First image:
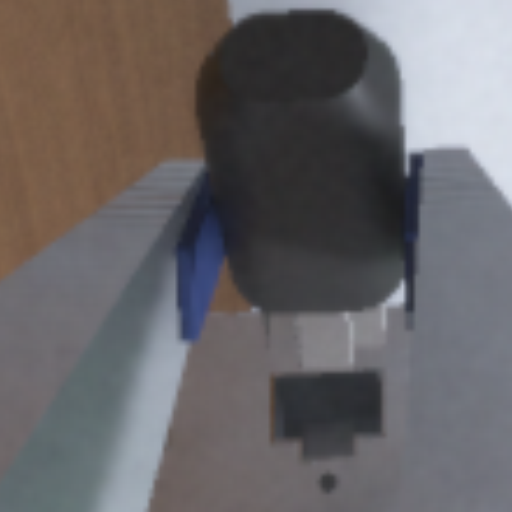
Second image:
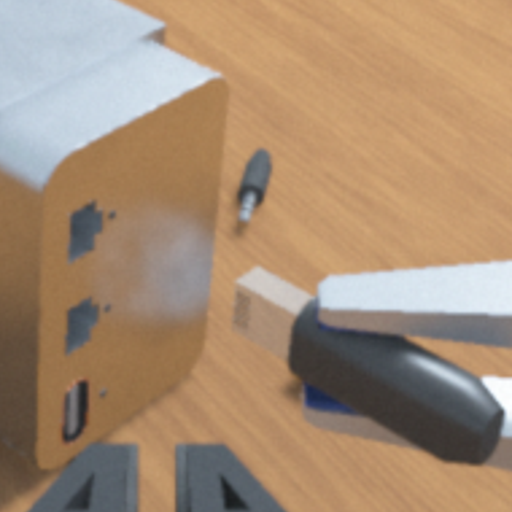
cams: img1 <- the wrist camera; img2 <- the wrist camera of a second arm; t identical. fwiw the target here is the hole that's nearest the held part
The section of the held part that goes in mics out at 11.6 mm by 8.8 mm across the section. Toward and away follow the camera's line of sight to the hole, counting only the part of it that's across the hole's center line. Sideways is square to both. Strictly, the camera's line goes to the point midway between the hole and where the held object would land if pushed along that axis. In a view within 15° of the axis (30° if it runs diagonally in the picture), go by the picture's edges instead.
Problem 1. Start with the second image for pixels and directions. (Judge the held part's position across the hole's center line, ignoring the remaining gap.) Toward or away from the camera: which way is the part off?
Away from the camera
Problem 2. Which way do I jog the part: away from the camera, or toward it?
toward
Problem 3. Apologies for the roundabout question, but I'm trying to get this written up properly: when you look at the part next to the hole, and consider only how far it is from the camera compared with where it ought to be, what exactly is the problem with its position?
It's too far from the camera
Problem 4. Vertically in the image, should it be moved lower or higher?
Lower
